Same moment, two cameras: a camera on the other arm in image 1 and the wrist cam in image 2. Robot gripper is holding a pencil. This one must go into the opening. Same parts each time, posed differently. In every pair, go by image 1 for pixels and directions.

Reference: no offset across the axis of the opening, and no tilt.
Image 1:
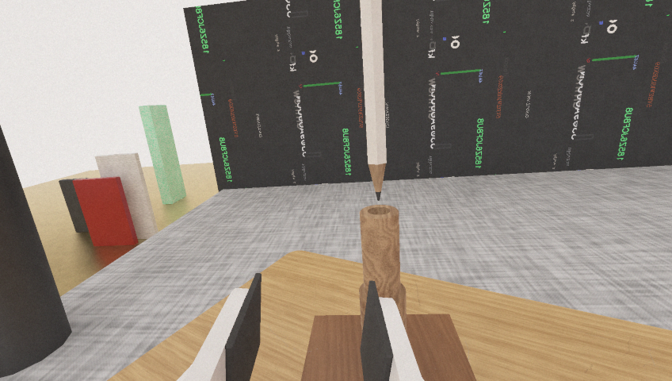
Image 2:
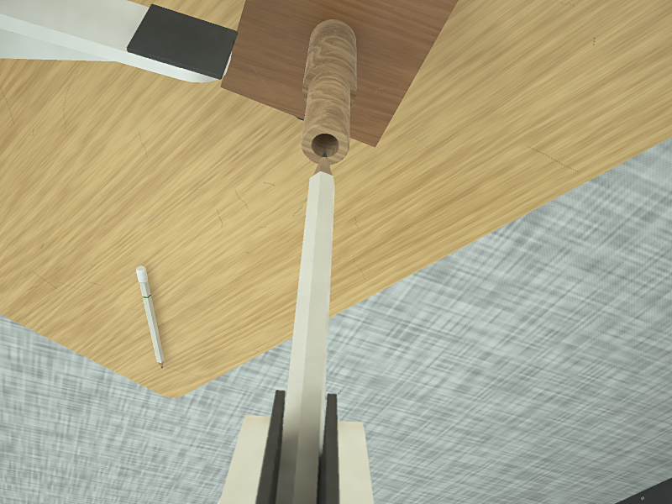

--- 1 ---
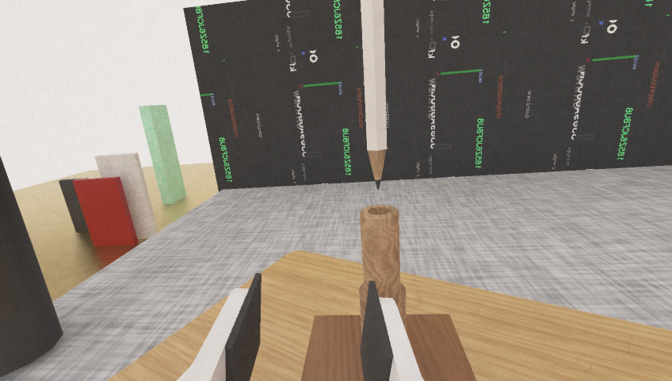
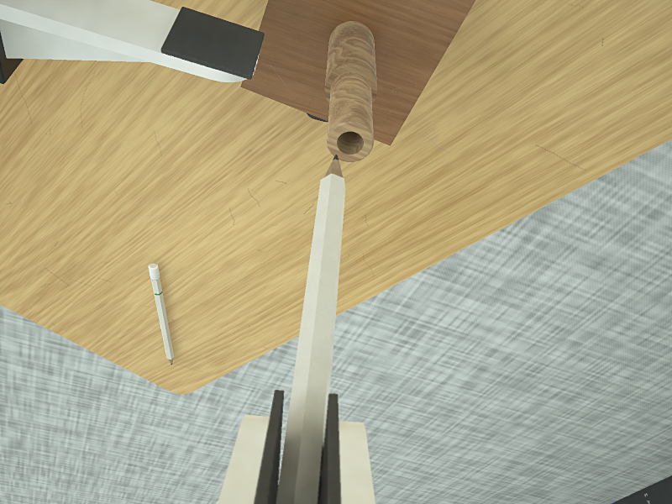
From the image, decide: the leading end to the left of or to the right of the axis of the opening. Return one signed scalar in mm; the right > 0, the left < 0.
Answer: 0.0
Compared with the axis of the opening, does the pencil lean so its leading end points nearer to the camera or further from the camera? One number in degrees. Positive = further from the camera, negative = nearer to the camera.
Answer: 2
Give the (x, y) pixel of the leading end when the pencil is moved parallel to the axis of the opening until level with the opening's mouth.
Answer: [379, 215]

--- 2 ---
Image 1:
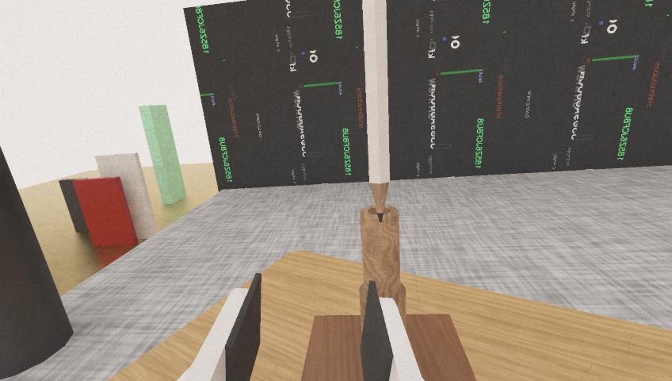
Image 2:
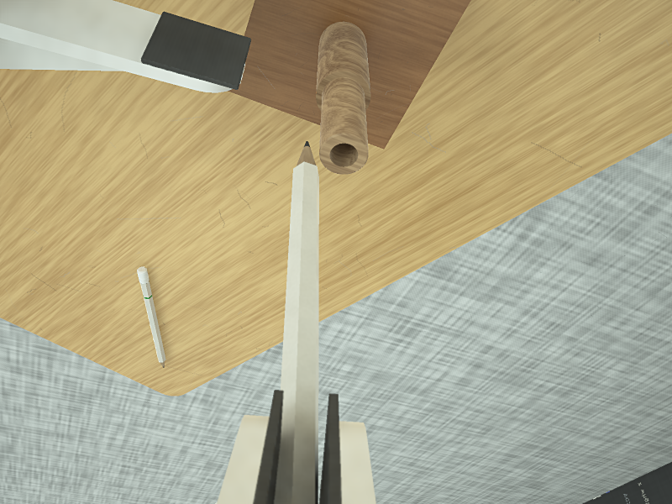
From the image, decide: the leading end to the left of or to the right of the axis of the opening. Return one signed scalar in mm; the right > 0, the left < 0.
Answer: 0.4
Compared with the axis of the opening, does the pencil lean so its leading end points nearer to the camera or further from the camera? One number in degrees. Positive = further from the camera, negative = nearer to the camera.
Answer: -2
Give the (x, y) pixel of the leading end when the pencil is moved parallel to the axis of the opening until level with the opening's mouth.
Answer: [380, 222]
